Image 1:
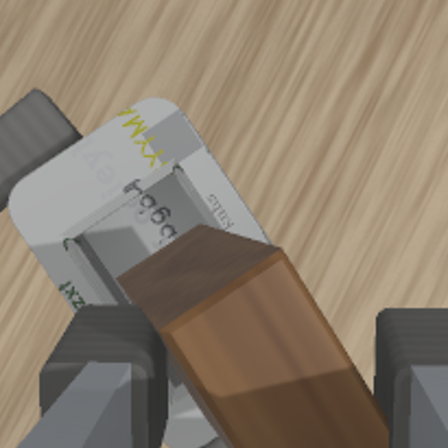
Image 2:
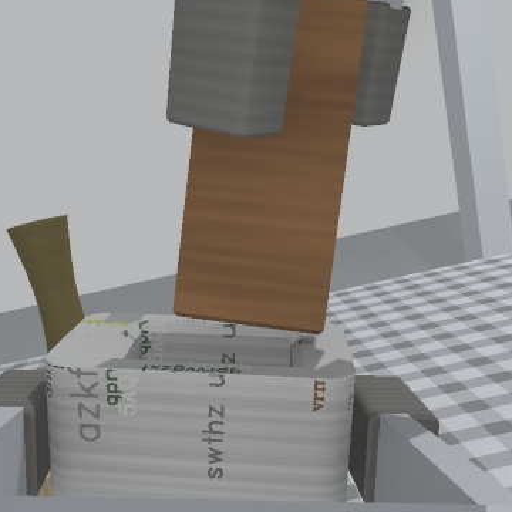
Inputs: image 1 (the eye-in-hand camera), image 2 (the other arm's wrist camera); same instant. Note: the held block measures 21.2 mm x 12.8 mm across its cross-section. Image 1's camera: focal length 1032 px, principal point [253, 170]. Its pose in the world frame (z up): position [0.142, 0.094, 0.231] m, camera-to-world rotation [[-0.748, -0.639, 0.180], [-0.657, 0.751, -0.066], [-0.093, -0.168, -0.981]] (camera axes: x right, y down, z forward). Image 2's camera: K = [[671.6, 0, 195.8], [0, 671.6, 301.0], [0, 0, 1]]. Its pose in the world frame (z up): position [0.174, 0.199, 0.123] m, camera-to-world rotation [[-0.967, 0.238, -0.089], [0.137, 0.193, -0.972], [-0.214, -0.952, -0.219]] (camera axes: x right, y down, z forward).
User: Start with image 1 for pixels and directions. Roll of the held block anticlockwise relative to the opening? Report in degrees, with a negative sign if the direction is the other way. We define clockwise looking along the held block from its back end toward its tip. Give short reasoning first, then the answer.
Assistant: Across its tip, its midline runs from [163, 343] to [237, 294]
Matched to the opening, that would run from [164, 344] to [236, 293]
So it's rolled about 2° clockwise
Final answer: -2
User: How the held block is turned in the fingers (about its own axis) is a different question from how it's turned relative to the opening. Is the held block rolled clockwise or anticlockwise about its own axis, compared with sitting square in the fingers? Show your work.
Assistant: Across its tip, its midline runs from [163, 343] to [237, 294]
Square in the fingers, that would run from [156, 319] to [244, 317]
So it's rolled about 33° anticlockwise
Final answer: anticlockwise
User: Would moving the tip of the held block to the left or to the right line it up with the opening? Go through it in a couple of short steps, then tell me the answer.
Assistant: Tip at [200, 318], opening at [173, 281]
Gap along the axis ≈ 3.3 mm
Pushed straight in, it lands at [201, 314]
Its miss has a component of 28.1 px to the right
Scale that way ≈ 7.55 px/mm
Offset = 28.1 / 7.55 = 3.7 mm
Final answer: left
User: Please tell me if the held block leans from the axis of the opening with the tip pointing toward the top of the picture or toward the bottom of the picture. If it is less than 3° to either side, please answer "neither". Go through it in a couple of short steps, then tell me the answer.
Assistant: Tip at [200, 318]
30 mm back along its center line: [249, 360]
If it were straight, that would be at [193, 367]
The difference has a component of 6.5 px toward the top of the picture
At about 9.88 px/mm, that's 6.5 / 9.88 = 0.7 mm
Its back end leans asin(0.7 / 30) = 1° that way, so its tip points toward the bottom of the picture
Final answer: neither
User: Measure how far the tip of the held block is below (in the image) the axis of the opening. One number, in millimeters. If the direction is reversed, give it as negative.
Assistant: 4.4
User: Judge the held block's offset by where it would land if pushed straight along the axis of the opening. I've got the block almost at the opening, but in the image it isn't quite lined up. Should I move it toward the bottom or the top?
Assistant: top
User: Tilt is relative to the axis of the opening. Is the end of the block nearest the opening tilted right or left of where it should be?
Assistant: left
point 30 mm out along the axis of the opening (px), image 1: [158, 319]
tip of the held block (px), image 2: [249, 320]
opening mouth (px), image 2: [210, 341]
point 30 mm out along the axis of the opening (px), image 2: [213, 136]
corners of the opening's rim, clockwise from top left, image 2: [141, 323], [291, 329], [293, 363], [119, 355]
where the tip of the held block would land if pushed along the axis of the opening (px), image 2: [248, 341]
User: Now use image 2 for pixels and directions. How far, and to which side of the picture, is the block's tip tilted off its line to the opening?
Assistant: 6° to the left
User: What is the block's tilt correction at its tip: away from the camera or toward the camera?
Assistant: The tip needs 9° away from the camera.
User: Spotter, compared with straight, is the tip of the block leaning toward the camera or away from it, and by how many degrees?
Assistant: Toward the camera, 9°
